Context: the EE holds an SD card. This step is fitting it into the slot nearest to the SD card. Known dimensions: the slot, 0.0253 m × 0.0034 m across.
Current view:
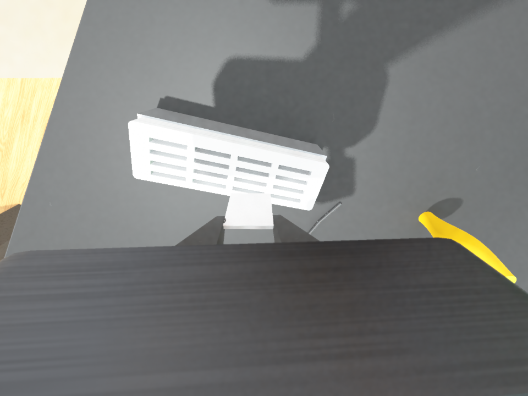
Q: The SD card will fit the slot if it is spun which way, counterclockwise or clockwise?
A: clockwise
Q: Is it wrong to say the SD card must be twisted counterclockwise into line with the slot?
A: Yes
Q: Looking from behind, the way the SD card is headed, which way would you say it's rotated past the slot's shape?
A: Counterclockwise.
